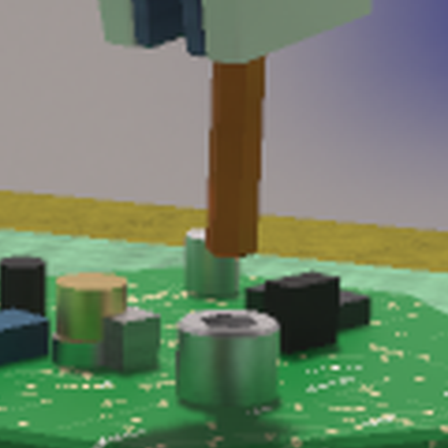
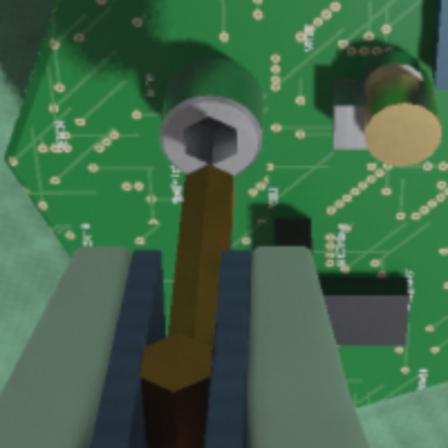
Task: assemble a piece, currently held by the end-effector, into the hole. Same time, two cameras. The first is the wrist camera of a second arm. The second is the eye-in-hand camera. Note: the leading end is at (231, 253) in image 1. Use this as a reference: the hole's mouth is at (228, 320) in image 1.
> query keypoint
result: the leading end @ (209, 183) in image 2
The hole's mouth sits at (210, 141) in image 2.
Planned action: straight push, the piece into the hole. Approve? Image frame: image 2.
Yes. It's lined up and straight, so push it straight in.
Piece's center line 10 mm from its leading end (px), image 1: (235, 143)
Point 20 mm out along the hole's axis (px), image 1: (237, 101)
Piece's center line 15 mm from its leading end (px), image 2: (200, 302)
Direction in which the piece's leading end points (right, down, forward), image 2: [-0.01, -0.55, 0.84]
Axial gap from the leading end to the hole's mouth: 6.2 mm
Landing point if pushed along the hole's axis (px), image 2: (213, 142)
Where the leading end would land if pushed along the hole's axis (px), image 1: (228, 320)
